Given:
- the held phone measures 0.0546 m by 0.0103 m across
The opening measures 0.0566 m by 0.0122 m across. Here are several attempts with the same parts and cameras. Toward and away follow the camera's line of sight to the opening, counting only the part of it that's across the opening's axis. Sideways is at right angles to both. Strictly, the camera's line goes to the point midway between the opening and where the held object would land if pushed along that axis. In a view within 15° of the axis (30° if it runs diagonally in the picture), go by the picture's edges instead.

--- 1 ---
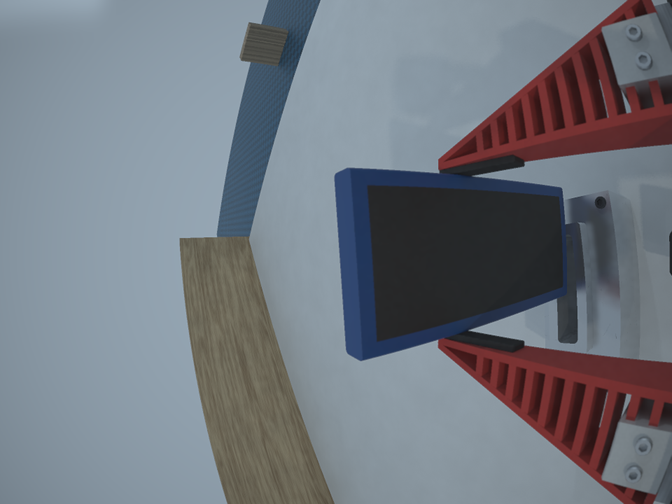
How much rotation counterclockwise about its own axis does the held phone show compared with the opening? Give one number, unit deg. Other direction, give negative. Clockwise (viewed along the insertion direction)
-6

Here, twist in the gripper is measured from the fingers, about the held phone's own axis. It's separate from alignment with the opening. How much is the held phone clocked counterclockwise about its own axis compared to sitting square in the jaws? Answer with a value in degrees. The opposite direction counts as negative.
0

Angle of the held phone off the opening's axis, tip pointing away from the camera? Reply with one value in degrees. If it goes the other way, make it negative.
-4

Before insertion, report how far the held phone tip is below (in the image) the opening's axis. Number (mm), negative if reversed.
-25.2

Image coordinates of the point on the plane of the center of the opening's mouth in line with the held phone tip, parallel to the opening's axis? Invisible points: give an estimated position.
(561, 241)

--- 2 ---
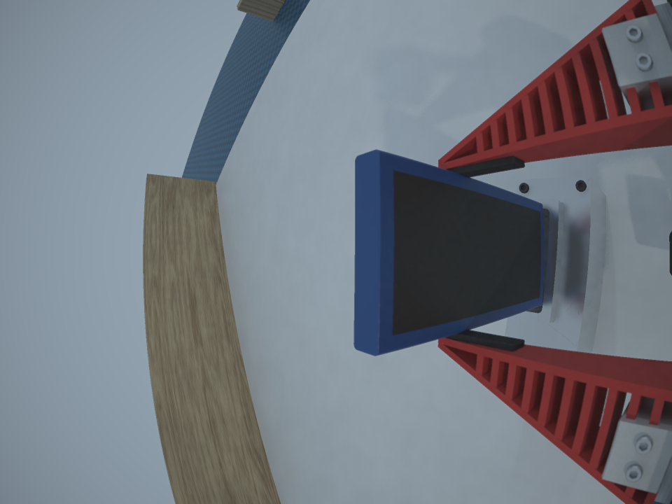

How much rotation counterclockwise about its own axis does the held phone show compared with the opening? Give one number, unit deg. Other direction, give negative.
+3

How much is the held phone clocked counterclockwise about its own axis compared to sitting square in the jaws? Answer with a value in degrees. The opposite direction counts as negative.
0

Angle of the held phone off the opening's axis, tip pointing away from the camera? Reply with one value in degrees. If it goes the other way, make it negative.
0

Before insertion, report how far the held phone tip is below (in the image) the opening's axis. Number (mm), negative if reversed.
-3.1

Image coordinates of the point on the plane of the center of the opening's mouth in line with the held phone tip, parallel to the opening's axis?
(537, 254)

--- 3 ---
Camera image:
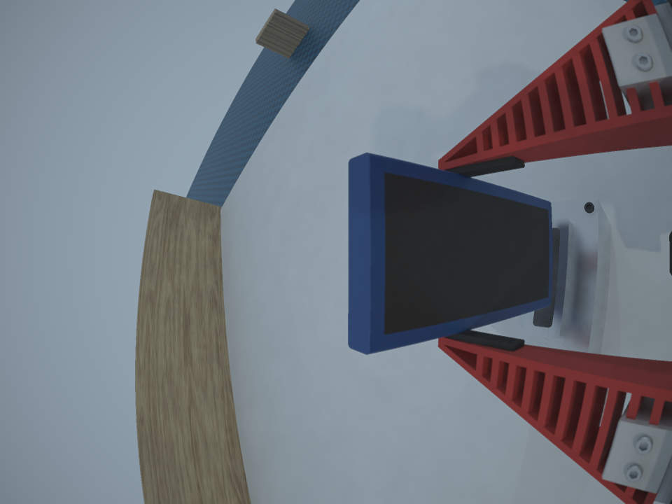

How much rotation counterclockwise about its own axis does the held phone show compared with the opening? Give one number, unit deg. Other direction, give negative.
0

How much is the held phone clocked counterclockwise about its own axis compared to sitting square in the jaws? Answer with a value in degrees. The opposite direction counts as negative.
0

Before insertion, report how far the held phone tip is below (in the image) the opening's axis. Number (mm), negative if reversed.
-10.2

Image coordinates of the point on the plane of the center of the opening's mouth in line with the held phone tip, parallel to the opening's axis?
(552, 259)

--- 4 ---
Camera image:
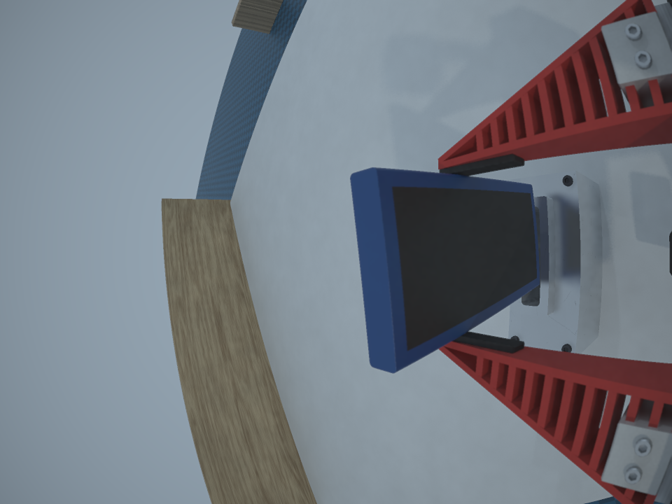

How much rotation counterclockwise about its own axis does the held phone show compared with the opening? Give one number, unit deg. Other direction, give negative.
+1

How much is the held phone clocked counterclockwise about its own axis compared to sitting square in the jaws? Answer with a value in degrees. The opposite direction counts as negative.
+1

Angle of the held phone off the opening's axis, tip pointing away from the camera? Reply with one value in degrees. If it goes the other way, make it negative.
+6

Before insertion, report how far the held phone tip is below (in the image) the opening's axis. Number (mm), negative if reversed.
-11.7

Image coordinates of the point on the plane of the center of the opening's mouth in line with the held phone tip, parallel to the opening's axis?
(536, 235)

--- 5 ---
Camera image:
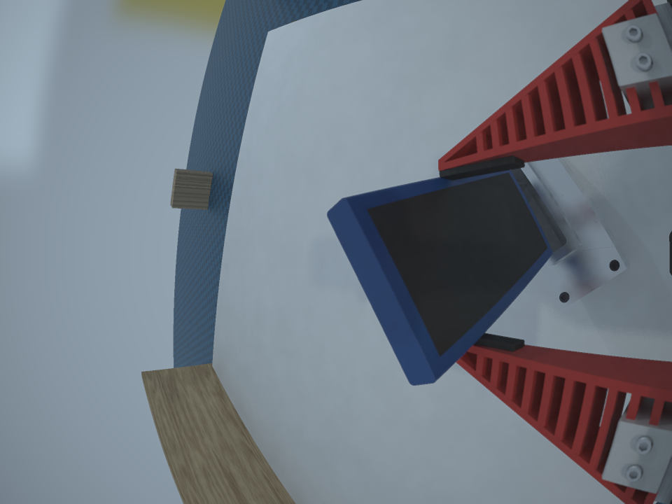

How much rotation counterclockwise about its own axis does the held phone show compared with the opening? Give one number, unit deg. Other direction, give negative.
-9

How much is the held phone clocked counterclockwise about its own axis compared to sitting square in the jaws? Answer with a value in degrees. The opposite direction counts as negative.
+22

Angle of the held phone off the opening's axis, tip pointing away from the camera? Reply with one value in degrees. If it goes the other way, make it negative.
+7

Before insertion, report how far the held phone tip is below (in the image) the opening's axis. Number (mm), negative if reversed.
+4.7

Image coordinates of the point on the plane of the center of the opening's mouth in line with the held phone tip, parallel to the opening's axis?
(535, 215)

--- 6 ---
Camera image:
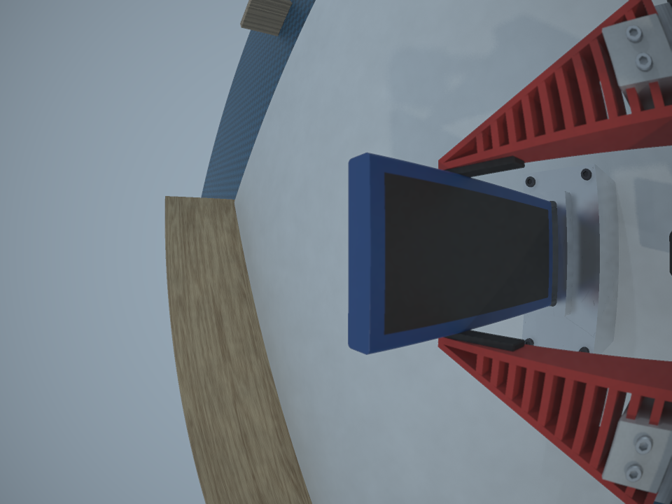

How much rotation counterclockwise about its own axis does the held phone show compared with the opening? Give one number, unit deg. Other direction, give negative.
0

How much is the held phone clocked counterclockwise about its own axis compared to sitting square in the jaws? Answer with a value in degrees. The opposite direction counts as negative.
0

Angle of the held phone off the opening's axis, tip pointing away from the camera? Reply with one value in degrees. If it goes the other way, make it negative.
0

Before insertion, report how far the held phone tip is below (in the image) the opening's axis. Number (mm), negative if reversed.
0.0

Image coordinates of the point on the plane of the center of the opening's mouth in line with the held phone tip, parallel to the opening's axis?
(548, 253)
